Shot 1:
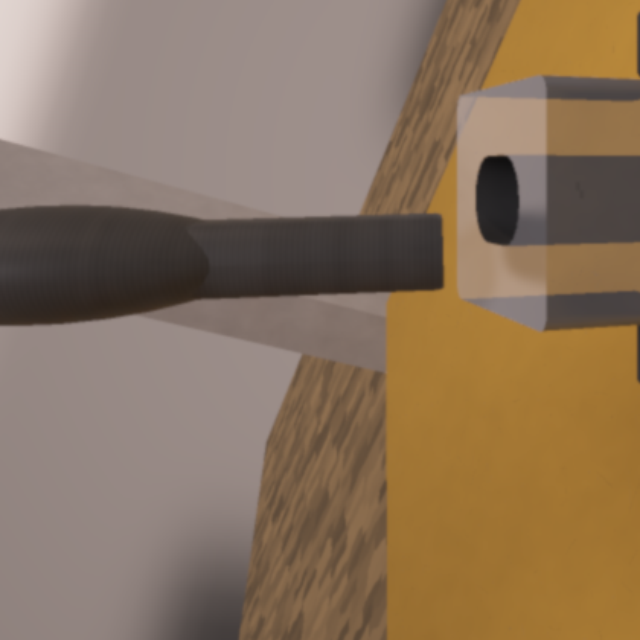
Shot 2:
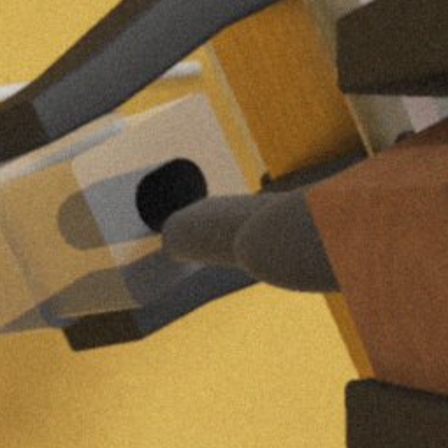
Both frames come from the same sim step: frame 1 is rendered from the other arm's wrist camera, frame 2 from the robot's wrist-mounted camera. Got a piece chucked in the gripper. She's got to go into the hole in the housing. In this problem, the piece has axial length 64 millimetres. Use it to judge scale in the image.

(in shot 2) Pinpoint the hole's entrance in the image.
[172, 194]
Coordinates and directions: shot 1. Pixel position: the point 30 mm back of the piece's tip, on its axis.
[80, 262]
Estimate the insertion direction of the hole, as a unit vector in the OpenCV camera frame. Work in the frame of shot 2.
[-0.64, 0.16, 0.75]
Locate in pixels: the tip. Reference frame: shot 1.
[442, 250]
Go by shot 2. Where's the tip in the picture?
[197, 229]
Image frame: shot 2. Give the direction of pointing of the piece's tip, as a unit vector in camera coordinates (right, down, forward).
[-0.46, 0.03, 0.89]
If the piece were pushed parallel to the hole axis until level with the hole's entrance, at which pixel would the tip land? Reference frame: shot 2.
[176, 233]
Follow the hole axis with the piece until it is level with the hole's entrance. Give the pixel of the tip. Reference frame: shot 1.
[488, 249]
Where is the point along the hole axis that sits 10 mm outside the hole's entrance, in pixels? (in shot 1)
[381, 201]
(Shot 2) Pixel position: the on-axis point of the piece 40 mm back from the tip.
[395, 230]
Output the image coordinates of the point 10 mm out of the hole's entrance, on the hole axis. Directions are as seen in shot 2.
[224, 181]
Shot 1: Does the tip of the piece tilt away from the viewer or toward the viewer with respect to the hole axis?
Toward
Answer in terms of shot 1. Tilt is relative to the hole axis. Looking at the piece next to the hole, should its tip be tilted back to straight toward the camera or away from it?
Its tip should be tilted back away from the camera.
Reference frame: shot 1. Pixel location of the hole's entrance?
[495, 199]
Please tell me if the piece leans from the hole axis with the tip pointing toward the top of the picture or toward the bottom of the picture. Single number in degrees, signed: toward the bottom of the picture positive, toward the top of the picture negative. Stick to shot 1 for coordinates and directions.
-1
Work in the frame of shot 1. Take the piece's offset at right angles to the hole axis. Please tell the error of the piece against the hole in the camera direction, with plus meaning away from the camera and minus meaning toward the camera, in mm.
+2.2 mm
